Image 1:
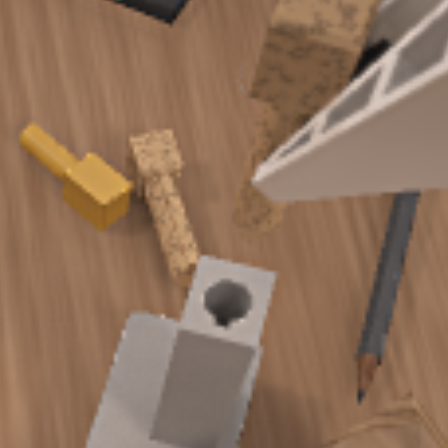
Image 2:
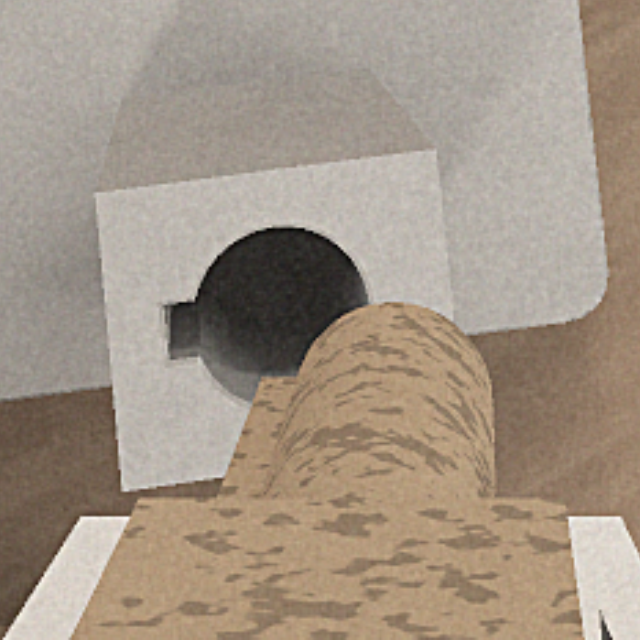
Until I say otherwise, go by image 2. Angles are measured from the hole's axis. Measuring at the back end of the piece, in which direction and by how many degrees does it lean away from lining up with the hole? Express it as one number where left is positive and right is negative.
+7.5°
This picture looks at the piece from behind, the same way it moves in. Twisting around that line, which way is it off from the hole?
Clockwise.
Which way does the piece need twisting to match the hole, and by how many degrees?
Counterclockwise, 6.1°
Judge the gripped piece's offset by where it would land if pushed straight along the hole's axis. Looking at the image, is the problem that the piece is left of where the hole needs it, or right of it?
It's right of it.
